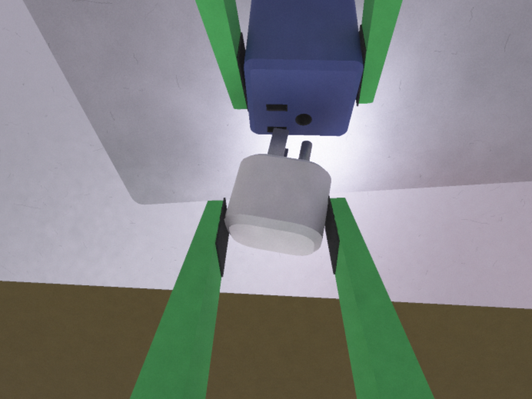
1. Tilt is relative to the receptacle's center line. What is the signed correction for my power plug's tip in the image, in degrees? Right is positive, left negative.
-10°
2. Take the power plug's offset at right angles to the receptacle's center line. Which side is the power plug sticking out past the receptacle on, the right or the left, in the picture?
right
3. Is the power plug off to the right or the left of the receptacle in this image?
The right
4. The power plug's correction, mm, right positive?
-1.9 mm
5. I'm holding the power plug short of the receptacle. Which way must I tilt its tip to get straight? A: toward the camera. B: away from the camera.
B
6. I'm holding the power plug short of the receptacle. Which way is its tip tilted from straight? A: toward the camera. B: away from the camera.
A
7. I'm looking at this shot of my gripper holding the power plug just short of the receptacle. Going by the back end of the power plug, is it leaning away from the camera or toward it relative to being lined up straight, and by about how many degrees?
Away from the camera, 3°
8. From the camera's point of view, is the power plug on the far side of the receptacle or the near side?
The far side
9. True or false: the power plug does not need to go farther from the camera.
True
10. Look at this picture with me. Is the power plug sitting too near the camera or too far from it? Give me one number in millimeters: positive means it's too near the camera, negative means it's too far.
-7.4 mm
